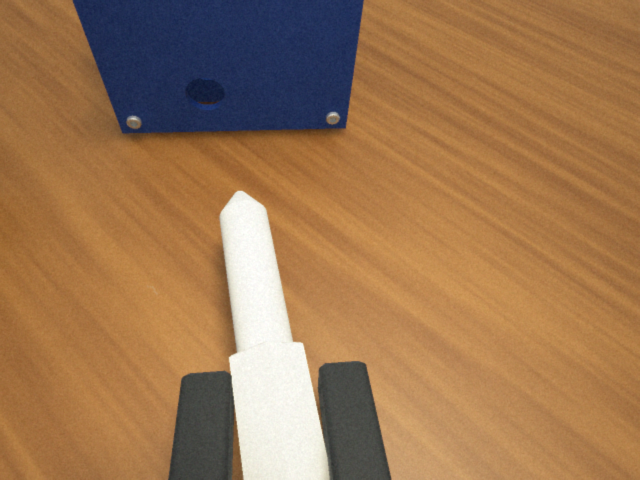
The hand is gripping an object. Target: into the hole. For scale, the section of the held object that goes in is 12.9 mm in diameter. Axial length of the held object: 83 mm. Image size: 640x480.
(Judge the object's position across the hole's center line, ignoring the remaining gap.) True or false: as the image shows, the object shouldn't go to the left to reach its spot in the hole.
False
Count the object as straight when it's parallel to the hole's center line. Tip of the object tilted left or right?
Left
